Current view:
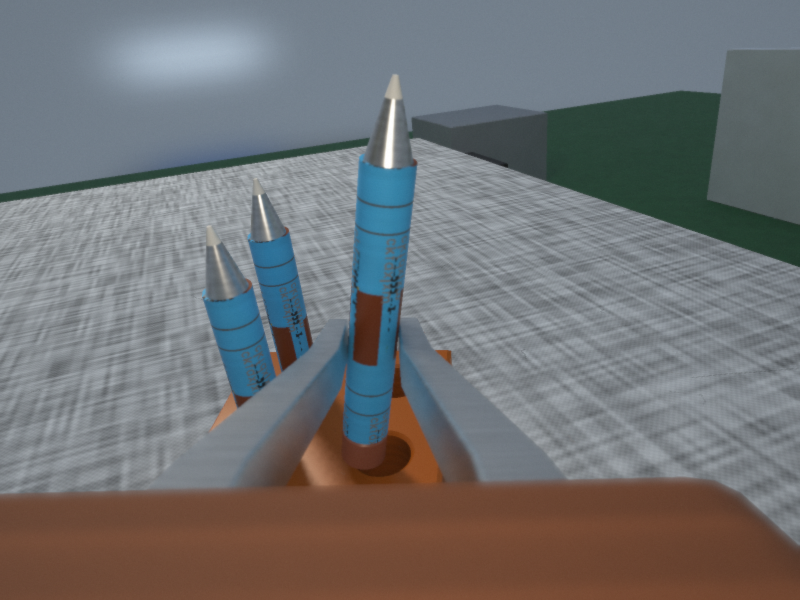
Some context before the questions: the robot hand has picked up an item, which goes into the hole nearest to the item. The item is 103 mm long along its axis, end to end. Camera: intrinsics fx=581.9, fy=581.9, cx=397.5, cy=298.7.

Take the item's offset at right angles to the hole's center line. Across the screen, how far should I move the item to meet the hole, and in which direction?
6 mm to the right
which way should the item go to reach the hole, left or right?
right
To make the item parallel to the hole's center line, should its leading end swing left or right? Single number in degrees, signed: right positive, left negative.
11
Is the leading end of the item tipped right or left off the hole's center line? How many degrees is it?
left, 11 degrees
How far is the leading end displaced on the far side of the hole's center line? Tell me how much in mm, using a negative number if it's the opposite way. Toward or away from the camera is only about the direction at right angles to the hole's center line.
-2
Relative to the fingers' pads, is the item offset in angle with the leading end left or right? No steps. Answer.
left
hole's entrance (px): (382, 452)
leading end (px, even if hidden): (363, 455)
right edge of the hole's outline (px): (410, 447)
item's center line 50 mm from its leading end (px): (376, 305)
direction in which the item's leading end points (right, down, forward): [-0.09, 0.87, 0.49]
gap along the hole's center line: 2 mm
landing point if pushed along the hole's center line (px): (364, 461)
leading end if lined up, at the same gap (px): (381, 446)
